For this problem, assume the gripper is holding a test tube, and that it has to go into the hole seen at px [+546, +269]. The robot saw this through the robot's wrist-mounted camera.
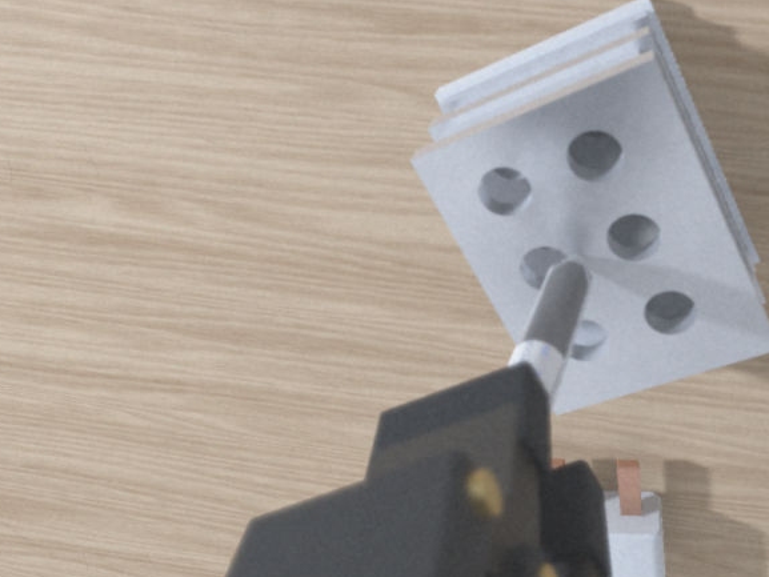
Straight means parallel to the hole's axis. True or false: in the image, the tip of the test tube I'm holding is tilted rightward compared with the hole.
True
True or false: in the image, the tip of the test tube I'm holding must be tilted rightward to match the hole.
False
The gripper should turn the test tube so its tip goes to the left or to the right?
So the tip goes to the left.
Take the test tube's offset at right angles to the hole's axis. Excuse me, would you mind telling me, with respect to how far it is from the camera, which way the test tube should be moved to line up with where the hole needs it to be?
Farther from the camera
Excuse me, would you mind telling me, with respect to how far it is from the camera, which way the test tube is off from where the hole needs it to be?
Too near the camera
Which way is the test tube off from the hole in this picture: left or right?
right
